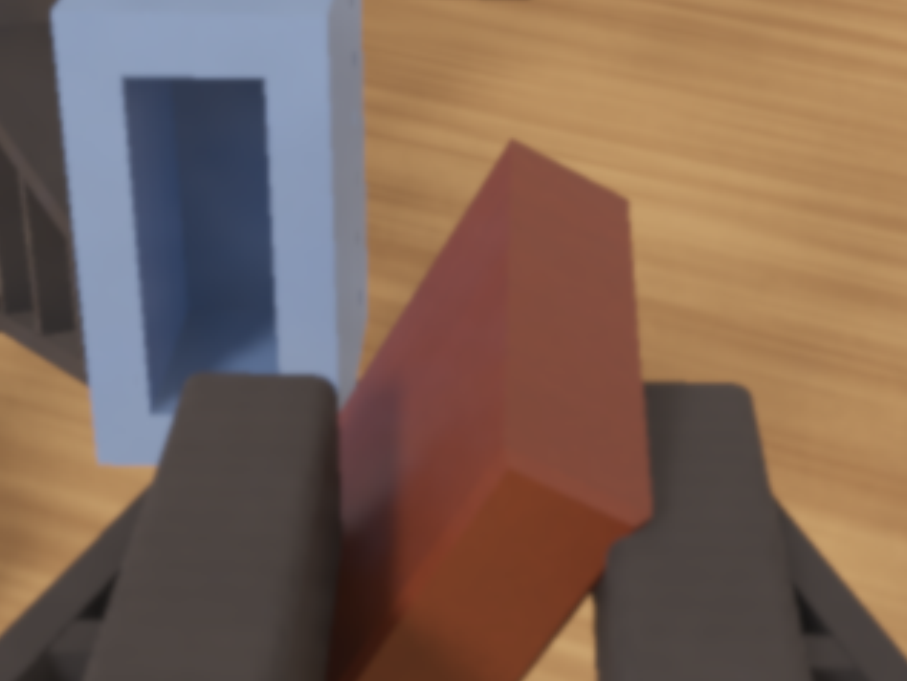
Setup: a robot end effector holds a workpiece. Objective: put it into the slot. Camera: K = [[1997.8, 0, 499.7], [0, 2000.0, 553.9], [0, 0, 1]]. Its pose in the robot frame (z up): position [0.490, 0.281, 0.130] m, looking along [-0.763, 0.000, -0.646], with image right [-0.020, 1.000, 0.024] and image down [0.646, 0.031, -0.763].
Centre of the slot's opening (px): [204, 254]
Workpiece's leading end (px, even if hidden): [477, 305]
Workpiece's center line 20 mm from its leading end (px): [469, 497]
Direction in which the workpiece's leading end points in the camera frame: [0.02, -0.62, 0.78]
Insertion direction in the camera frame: [0.02, -0.52, 0.86]

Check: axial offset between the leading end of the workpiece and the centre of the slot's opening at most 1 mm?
No
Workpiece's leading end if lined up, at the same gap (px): [192, 288]
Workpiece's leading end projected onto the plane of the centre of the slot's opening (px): [480, 271]
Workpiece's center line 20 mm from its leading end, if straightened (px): [468, 458]

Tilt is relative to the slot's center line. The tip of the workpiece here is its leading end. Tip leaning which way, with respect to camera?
Toward the camera.

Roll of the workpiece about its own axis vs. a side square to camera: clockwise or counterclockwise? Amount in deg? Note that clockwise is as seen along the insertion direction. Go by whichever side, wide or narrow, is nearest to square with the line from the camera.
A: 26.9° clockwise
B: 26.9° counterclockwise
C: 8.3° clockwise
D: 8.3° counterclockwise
A

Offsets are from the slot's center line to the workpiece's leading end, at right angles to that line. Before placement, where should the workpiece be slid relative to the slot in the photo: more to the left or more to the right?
It should be slid more to the left.

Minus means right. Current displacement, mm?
-18 mm

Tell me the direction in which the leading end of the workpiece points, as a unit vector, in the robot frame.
[-1.00, 0.00, -0.03]

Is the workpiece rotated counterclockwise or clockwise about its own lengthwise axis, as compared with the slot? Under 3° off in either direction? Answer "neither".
Clockwise

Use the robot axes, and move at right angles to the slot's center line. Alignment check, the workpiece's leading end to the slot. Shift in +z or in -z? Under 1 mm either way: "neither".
neither

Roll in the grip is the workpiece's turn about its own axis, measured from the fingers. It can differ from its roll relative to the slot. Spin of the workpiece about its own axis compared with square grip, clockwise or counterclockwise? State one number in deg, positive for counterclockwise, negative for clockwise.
-28.8

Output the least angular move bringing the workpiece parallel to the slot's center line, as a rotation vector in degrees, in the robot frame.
[0, -7, 0]

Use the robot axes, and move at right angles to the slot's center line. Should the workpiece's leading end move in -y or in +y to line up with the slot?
-y

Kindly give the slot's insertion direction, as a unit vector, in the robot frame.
[-0.99, 0.00, -0.16]

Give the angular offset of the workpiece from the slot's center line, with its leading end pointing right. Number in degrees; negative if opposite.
-1.7

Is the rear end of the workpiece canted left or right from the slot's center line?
Right
